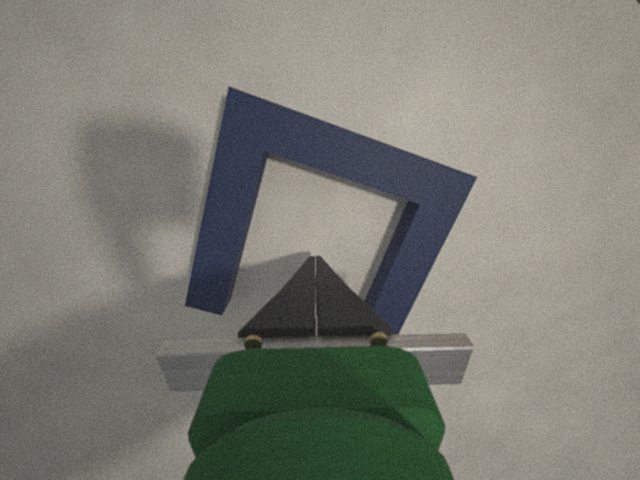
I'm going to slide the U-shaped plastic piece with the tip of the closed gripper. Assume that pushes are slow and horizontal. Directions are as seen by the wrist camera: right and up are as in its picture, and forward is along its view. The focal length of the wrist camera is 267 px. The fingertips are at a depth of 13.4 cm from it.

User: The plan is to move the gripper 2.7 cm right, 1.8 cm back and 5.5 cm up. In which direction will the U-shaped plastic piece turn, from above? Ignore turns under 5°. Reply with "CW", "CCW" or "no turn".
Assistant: no turn
